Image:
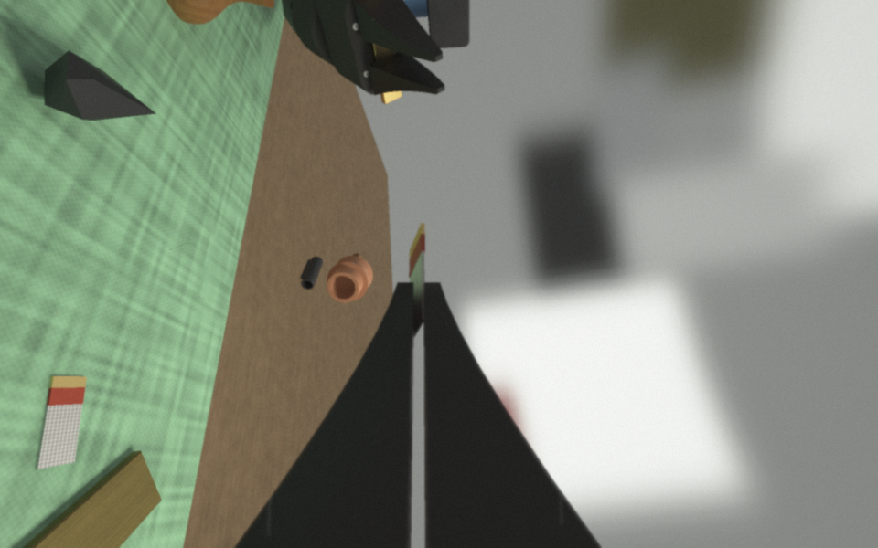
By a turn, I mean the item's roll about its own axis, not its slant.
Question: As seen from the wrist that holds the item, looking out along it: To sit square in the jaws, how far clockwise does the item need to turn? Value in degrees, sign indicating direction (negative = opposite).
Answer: -16

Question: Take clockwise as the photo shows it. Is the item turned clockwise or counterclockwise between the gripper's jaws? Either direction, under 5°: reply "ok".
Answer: clockwise
